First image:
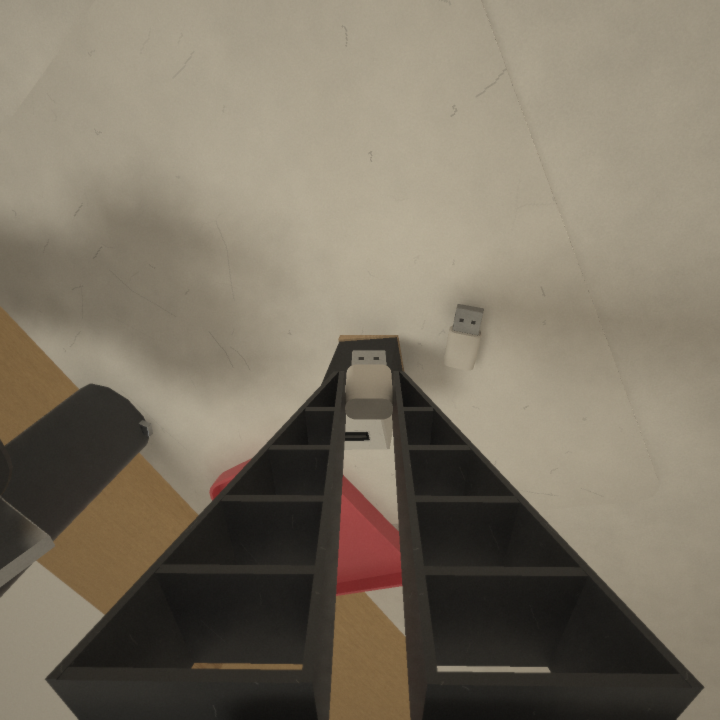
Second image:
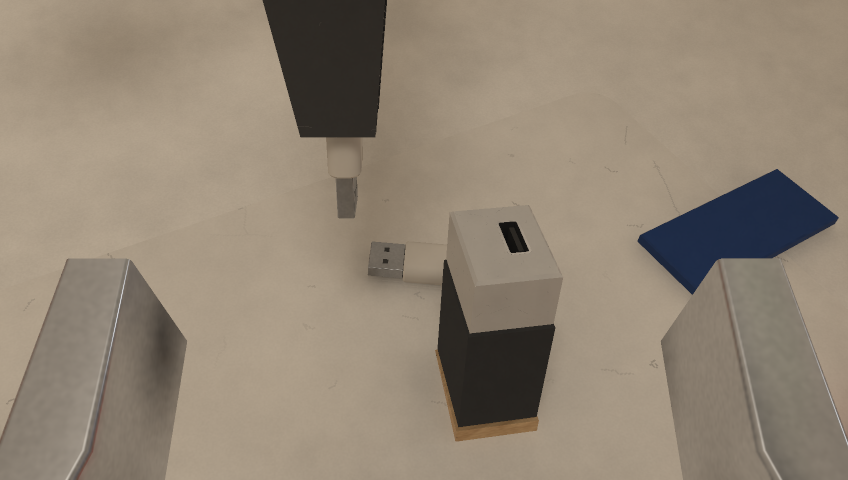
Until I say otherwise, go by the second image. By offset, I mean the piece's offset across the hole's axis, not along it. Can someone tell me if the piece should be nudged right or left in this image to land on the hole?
It should be nudged right.

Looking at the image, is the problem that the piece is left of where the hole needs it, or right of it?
It's left of it.

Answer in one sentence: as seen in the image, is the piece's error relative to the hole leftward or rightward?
Its error is leftward.

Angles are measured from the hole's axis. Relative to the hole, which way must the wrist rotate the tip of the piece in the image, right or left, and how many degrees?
Left, 2 degrees

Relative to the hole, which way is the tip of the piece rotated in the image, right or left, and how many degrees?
Right, 2 degrees

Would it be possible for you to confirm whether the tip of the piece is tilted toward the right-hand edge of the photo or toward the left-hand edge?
It is tilted toward the right-hand edge.

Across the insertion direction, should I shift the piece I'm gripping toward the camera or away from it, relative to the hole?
I should shift it toward the camera.

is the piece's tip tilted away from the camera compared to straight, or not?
no

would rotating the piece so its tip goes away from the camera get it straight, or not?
yes

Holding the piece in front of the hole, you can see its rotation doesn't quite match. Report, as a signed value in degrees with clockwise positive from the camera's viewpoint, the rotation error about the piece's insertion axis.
+10 degrees

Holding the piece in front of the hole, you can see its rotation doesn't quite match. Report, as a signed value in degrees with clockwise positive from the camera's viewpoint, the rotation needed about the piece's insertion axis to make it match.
-10 degrees

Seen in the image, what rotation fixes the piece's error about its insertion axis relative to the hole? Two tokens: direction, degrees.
anticlockwise 10
